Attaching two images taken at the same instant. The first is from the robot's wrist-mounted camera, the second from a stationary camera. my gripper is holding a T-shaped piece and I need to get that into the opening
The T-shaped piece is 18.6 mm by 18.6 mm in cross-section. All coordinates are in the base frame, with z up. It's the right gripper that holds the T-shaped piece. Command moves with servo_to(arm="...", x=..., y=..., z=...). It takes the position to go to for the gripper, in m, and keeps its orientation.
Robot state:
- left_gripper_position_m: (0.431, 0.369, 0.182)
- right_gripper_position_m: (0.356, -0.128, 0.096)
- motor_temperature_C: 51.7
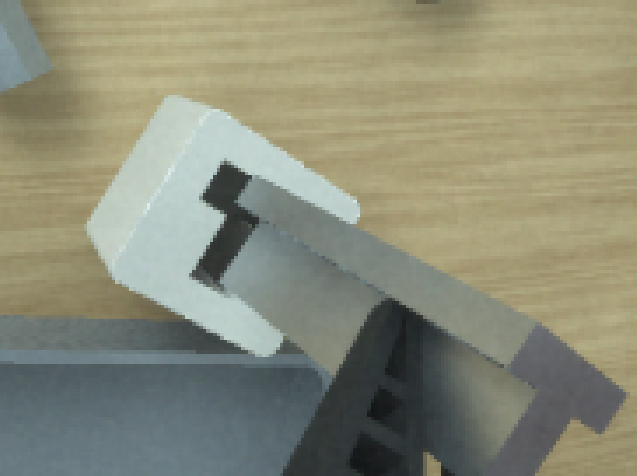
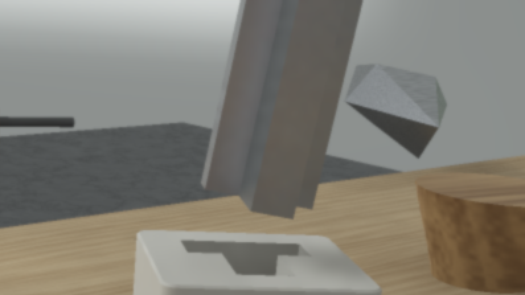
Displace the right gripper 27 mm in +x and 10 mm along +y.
servo_to(arm="right", x=0.383, y=-0.118, z=0.096)
